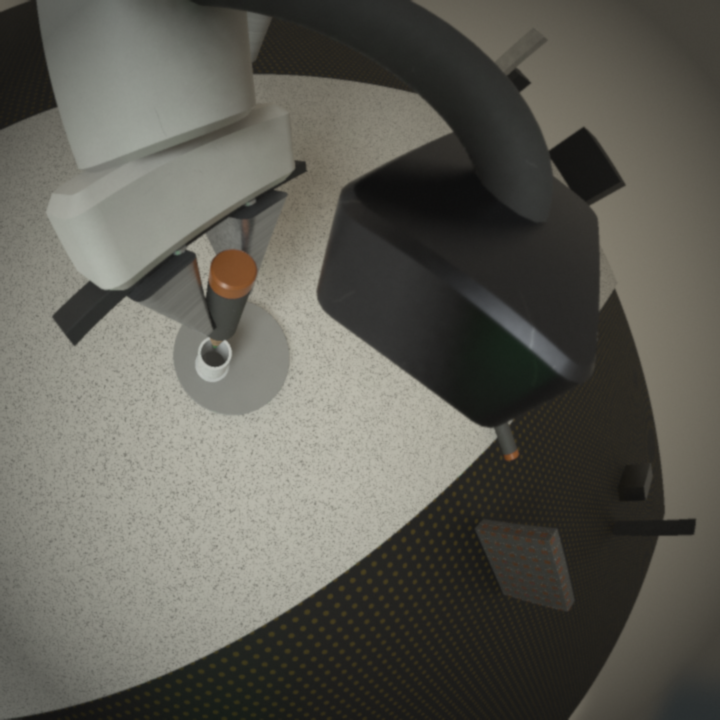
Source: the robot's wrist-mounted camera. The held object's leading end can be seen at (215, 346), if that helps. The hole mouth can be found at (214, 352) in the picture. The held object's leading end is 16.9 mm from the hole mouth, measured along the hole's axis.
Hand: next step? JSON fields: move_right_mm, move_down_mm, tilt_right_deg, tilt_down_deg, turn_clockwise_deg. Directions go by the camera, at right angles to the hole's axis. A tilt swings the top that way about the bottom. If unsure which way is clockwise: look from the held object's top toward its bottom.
{"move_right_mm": 0.9, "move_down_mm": -0.6, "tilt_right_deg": 0, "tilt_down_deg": 4, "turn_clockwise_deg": 0}
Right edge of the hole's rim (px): (229, 354)
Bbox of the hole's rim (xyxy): [200, 338, 229, 367]
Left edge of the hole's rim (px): (200, 350)
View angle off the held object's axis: 20°
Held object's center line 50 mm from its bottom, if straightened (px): (221, 318)
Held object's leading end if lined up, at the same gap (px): (216, 345)
